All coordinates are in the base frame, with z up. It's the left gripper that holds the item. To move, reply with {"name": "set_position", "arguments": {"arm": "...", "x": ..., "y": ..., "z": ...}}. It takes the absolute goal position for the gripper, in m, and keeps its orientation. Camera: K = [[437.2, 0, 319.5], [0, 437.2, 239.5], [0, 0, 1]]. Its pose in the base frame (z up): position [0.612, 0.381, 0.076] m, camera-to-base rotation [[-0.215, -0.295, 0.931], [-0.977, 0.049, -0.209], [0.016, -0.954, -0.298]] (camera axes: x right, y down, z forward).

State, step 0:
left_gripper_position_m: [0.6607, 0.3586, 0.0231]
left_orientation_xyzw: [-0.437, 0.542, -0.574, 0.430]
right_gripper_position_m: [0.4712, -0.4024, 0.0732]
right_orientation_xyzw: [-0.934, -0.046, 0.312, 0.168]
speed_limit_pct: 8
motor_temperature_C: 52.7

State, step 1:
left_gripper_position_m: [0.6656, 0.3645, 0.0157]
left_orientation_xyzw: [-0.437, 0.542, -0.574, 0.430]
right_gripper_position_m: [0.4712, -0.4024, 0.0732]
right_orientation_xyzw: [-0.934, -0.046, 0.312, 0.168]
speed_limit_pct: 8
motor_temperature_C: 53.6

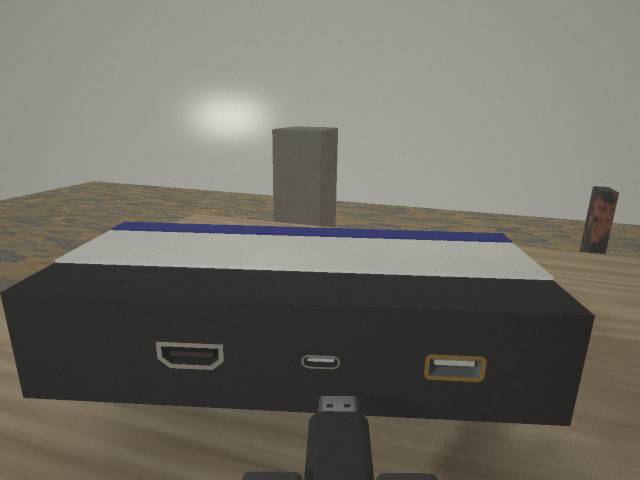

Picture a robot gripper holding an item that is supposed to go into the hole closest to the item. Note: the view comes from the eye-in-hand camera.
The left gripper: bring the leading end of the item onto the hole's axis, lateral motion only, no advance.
{"name": "set_position", "arguments": {"arm": "left", "x": 0.6668, "y": 0.3689, "z": 0.0156}}
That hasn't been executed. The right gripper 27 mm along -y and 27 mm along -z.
{"name": "set_position", "arguments": {"arm": "right", "x": 0.4712, "y": -0.4294, "z": 0.0462}}
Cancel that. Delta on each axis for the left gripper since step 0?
[0.0049, 0.0059, -0.0074]
